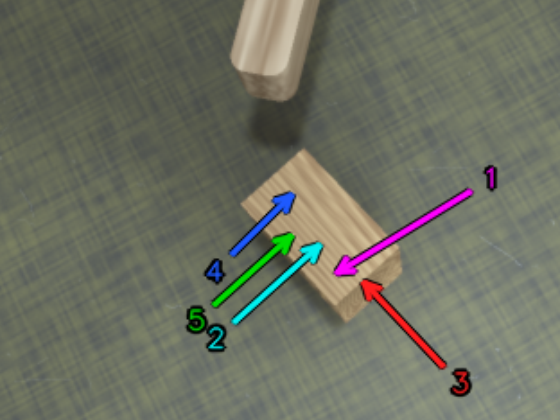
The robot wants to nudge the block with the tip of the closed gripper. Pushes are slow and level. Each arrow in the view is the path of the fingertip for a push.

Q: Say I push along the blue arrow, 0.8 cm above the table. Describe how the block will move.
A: It slides, and turns clockwise by about 35° (seen from above).
